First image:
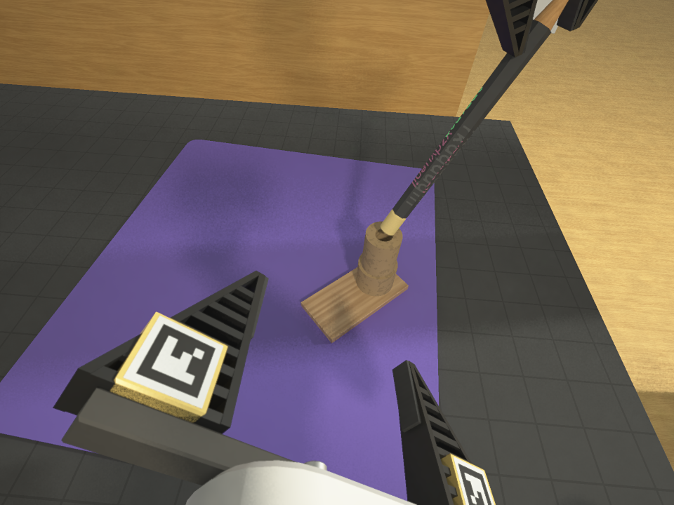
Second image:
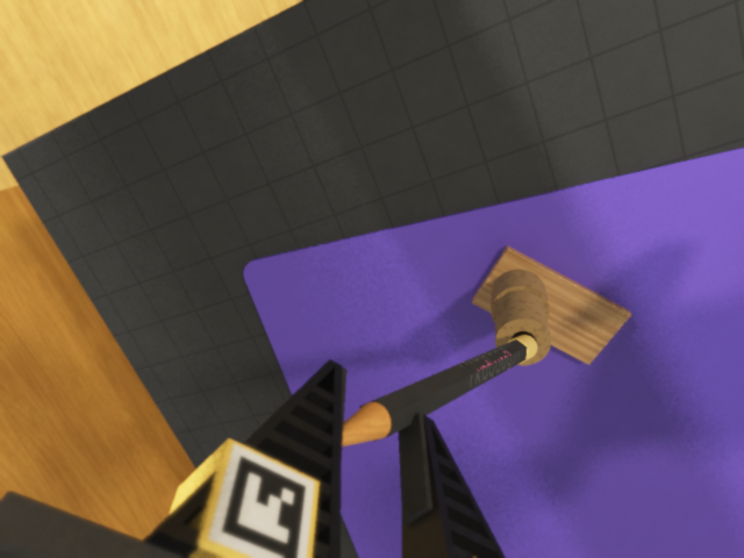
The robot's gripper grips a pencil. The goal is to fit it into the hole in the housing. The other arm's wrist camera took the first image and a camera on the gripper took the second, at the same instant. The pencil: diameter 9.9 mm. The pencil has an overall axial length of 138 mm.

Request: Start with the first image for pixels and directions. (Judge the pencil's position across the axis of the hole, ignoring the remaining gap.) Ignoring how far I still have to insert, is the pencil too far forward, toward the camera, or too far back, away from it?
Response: It's too far forward.
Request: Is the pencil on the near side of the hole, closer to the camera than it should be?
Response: Yes
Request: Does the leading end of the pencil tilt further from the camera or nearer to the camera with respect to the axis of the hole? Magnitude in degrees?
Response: 18.3° nearer
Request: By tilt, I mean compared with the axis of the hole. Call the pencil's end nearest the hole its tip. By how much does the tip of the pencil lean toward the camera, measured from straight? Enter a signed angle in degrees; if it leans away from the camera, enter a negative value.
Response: 18.3°
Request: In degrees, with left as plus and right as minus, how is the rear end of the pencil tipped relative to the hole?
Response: -22.4°
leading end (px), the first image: (386, 230)
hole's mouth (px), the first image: (384, 234)
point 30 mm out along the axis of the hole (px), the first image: (392, 197)
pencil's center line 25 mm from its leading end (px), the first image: (410, 198)
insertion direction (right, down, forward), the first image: [-0.04, 0.63, 0.77]
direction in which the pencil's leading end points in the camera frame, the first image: [-0.47, 0.69, 0.55]
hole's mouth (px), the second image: (522, 342)
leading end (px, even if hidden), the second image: (526, 346)
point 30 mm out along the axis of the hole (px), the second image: (526, 383)
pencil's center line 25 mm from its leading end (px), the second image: (506, 356)
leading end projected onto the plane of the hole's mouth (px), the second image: (525, 340)
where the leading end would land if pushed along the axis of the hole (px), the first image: (385, 236)
